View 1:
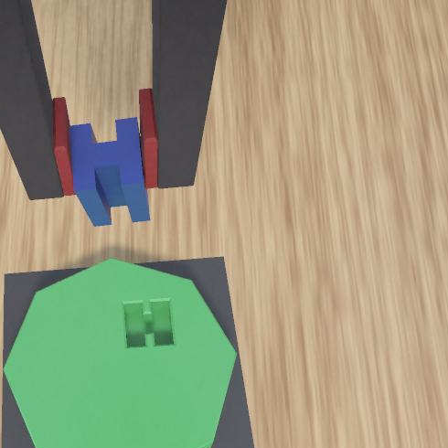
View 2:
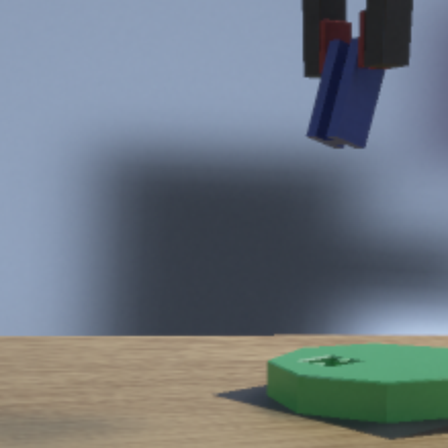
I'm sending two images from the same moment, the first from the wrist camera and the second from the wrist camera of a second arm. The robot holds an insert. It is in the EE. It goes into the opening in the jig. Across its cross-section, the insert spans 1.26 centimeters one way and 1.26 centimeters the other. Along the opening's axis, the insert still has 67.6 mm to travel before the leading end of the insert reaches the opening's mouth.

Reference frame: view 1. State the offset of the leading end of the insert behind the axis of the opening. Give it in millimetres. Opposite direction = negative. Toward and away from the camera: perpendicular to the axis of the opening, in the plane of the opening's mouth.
5
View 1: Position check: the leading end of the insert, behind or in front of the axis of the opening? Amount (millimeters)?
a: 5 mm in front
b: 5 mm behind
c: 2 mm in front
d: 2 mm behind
b
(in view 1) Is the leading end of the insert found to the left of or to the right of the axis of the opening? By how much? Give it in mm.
left, 6 mm
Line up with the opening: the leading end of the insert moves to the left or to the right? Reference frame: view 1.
right
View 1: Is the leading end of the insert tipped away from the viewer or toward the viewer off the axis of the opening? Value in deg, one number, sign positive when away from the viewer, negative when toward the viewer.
15.9
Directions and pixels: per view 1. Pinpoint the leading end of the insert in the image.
(119, 196)
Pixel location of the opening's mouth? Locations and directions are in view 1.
(148, 322)
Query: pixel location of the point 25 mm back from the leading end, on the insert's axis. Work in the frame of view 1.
(107, 160)
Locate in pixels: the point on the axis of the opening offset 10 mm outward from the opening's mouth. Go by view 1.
(148, 310)
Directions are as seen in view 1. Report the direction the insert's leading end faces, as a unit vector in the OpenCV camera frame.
[0.16, 0.20, 0.97]
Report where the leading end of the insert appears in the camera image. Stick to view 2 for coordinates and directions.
(335, 142)
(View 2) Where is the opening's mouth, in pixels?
(330, 360)
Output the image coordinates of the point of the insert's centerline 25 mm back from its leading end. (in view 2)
(356, 58)
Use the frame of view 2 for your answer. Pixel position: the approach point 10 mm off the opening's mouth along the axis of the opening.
(330, 330)
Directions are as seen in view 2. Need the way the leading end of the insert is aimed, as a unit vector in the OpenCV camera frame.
[-0.23, 0.97, 0.11]
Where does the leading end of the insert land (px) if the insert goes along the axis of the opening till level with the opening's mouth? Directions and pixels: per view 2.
(331, 364)
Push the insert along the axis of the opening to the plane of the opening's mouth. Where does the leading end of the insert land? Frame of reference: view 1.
(129, 309)
